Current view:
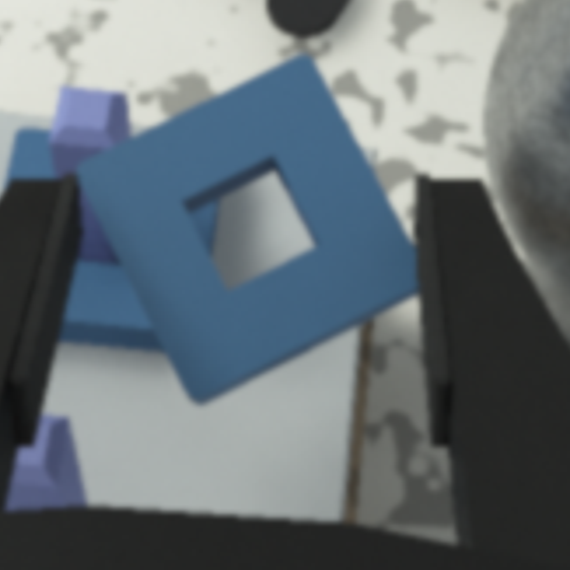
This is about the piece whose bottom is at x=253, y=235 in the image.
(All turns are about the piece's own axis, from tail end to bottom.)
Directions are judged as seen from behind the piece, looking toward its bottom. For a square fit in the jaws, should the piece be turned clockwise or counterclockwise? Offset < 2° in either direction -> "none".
clockwise
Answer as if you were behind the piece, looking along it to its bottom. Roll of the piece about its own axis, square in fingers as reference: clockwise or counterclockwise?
counterclockwise
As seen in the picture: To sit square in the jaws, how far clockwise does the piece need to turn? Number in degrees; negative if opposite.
27.4
